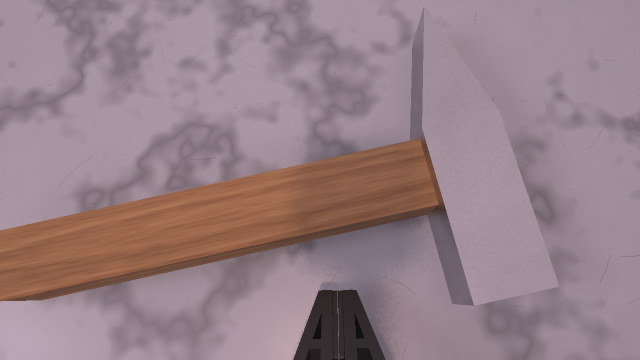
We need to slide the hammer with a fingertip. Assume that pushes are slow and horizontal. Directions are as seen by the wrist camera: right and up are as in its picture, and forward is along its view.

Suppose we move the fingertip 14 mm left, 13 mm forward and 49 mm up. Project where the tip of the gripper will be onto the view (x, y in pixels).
(296, 161)

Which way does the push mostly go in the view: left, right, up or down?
up

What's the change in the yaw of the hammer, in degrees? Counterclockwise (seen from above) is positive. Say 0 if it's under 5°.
-31

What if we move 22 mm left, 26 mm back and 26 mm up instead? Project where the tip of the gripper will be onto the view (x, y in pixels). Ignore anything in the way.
(258, 238)
